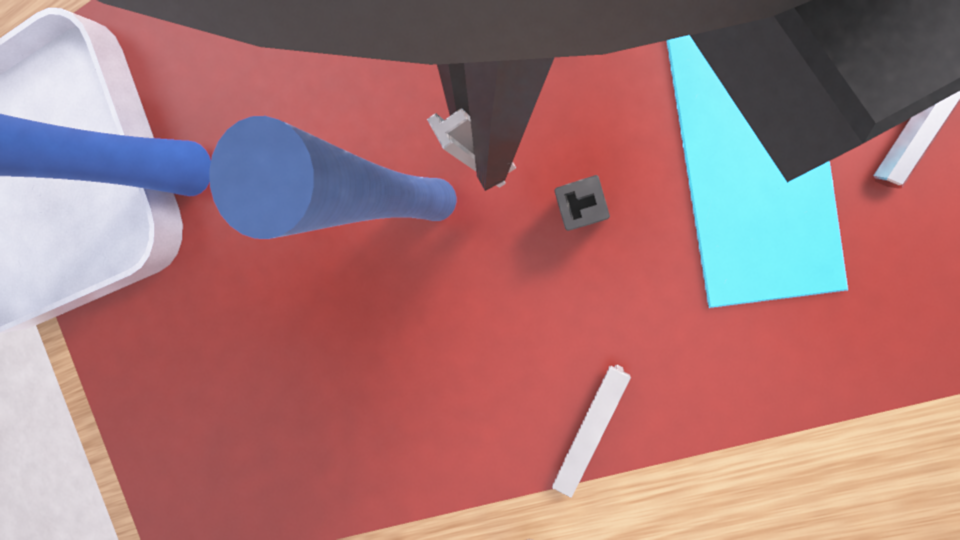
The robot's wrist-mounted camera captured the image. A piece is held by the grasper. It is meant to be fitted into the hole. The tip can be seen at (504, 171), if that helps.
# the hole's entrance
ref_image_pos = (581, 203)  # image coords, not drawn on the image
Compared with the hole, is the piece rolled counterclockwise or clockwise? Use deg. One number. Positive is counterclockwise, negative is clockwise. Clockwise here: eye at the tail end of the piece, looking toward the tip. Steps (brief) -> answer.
Across its tip, its midline runs from (493, 177) to (514, 164)
Matched to the hole, that would run from (492, 174) to (515, 167)
So it's rolled about 14° counterclockwise
So: 14
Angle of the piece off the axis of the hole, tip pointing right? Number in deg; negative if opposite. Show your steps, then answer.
Tip at (504, 171)
50 mm back along its center line: (452, 126)
If it were straight, that would be at (458, 148)
The difference has a component of 6.4 px left
At about 4.45 px/mm, that's 6.4 / 4.45 = 1.4 mm
Its tail end leans asin(1.4 / 50) = 2° that way, so its tip points right
So: 2
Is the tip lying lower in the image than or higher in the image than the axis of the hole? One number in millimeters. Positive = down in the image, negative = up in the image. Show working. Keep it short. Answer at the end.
Tip at (504, 171), hole at (581, 203)
Gap along the axis ≈ 0.4 mm
Pushed straight in, it lands at (504, 171)
Its miss has a component of 33.4 px up in the image
Scale that way ≈ 3.25 px/mm
Offset = 33.4 / 3.25 = 10.3 mm
So: -10.3
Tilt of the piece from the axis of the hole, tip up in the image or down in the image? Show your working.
Tip at (504, 171)
50 mm back along its center line: (452, 126)
If it were straight, that would be at (458, 148)
The difference has a component of 22.4 px up in the image
At about 4.75 px/mm, that's 22.4 / 4.75 = 4.7 mm
Its tail end leans asin(4.7 / 50) = 5° that way, so its tip points down in the image
So: Down
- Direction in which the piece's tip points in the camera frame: [0.28, 0.00, 0.96]
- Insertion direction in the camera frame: [0.25, -0.09, 0.96]
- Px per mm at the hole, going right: 3.3
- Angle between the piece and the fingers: 17 deg
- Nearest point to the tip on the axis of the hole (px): (581, 203)
